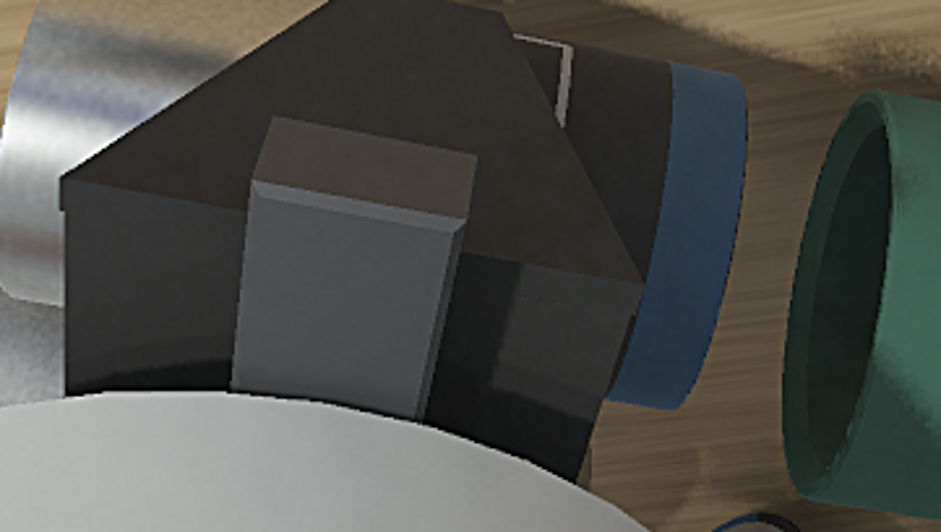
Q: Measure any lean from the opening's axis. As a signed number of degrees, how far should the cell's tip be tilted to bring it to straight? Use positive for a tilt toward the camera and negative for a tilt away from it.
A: +2.4°
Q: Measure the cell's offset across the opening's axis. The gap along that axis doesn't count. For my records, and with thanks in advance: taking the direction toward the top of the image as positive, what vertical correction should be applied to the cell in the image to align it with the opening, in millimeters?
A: -2.6 mm
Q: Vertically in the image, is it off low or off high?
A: High
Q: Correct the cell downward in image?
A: Yes
